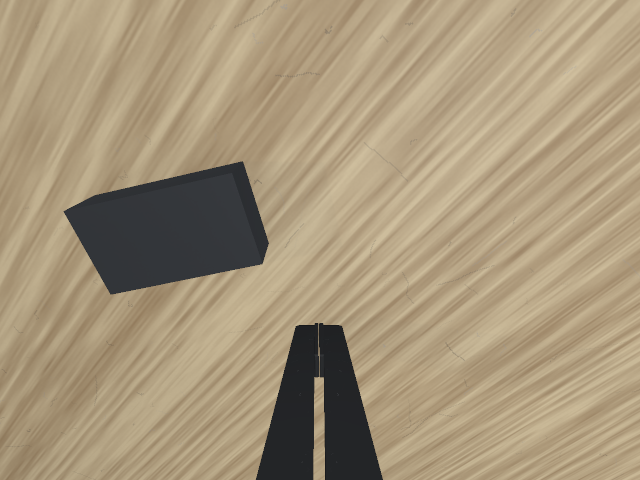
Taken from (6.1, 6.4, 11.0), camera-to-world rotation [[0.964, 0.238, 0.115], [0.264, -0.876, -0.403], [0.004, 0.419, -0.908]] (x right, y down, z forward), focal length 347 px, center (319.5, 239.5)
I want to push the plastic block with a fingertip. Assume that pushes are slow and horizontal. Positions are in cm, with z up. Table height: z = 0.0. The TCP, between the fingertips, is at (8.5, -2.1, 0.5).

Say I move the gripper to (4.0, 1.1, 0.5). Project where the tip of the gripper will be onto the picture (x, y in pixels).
(214, 231)

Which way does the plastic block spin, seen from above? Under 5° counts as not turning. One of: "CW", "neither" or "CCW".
CCW
